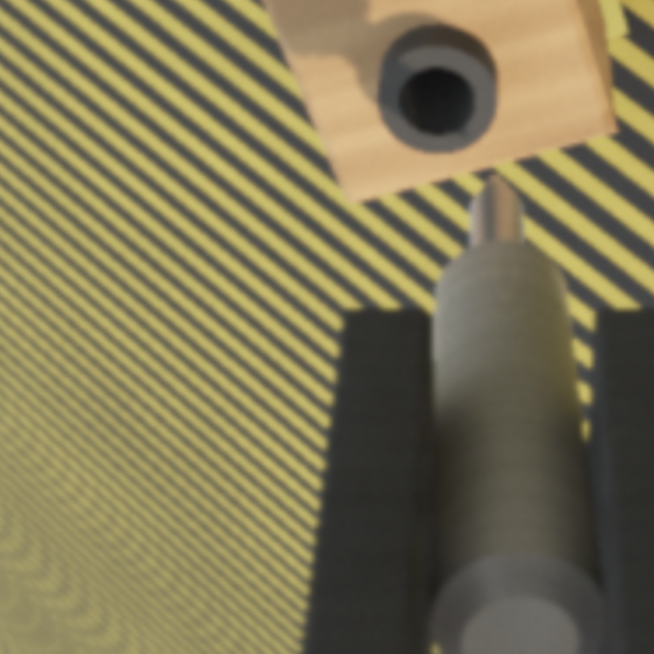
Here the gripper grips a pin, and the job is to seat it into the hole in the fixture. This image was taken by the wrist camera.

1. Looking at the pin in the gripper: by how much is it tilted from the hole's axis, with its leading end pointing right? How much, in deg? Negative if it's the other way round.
-1

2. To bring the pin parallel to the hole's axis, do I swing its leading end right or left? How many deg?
Right, 1 deg

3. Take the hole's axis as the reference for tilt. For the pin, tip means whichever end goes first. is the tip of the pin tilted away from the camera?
yes

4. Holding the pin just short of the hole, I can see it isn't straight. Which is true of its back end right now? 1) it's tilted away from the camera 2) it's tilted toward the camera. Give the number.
2

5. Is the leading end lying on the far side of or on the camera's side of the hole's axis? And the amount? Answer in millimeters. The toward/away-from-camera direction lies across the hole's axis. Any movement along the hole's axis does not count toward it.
Far side, 5.0 mm

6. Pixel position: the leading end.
[494, 177]

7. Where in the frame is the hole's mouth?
[437, 101]

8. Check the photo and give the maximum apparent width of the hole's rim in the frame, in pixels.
78 px

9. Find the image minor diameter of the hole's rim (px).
69 px

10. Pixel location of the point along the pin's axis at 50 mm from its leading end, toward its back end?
[509, 455]

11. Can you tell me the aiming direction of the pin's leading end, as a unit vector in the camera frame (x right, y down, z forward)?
[-0.03, -0.51, 0.86]

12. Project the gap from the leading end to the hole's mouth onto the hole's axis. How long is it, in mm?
5.8 mm

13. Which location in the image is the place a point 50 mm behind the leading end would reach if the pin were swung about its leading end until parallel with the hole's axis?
[492, 516]

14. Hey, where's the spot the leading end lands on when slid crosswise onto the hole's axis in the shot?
[435, 130]

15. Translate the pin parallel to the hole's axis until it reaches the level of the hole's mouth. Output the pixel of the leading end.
[494, 148]
